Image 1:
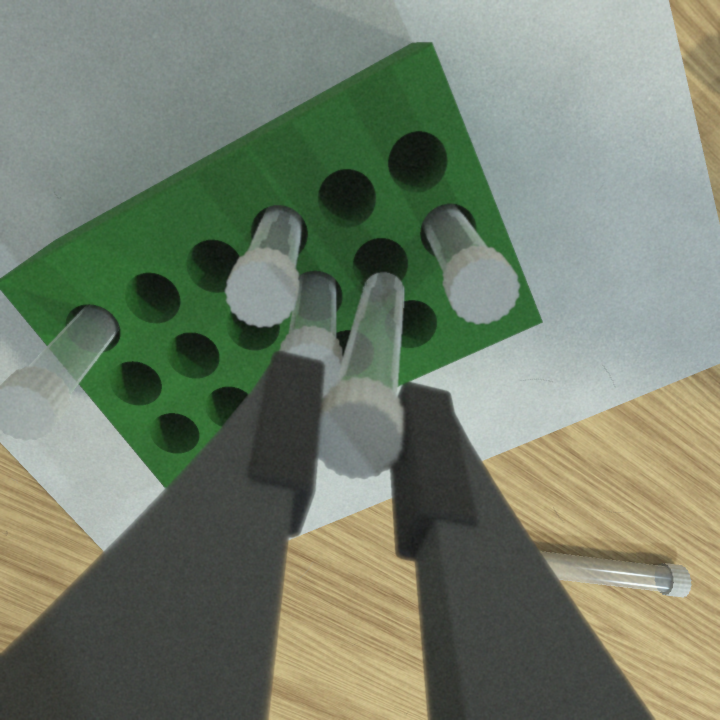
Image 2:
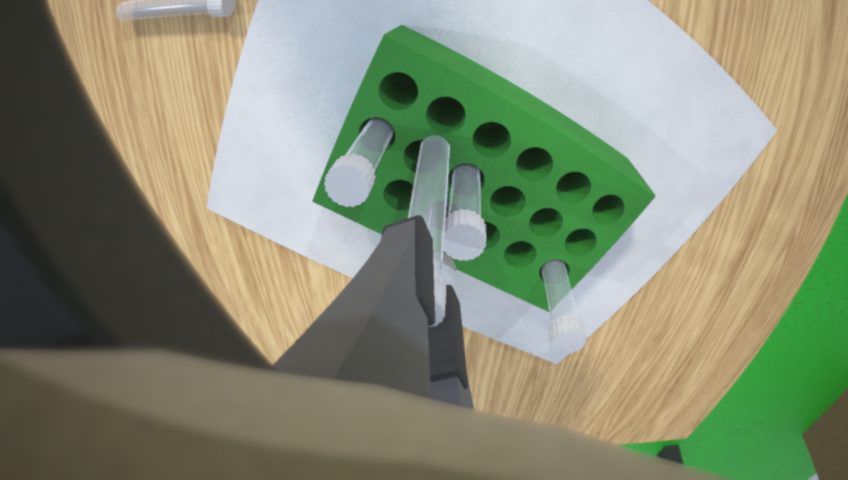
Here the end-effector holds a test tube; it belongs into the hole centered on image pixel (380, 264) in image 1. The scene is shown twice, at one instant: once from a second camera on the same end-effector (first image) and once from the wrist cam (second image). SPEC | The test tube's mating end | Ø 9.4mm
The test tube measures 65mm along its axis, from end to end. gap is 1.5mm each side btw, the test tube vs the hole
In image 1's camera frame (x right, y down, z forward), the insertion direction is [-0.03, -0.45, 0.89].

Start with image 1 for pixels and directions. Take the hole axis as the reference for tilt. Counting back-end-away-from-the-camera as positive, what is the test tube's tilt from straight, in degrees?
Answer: -5.1 degrees
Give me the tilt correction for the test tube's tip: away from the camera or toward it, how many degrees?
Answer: Toward the camera, 5.1°
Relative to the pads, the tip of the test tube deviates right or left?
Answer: right
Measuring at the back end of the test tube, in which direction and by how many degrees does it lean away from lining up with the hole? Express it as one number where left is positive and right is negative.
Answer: +6.4°
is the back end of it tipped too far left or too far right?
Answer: left
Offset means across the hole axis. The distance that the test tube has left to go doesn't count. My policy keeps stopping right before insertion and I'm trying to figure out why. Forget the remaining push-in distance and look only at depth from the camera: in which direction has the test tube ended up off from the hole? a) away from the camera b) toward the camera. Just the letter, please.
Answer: a
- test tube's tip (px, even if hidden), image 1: (383, 291)
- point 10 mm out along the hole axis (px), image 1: (383, 280)
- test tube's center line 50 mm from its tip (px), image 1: (366, 389)
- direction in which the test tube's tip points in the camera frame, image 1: [0.09, -0.39, 0.92]
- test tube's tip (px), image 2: (435, 146)
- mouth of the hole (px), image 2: (422, 157)
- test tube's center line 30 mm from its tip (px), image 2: (428, 204)
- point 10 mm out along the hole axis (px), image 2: (418, 170)
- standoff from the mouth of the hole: 0.7 mm
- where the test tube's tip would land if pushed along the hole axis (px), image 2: (435, 145)
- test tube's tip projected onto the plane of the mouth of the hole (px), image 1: (383, 289)
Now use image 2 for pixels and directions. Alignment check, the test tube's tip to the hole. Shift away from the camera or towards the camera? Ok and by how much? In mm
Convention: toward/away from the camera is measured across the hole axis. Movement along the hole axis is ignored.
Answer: away, 5.1 mm
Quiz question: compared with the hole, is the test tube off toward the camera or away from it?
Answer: Toward it
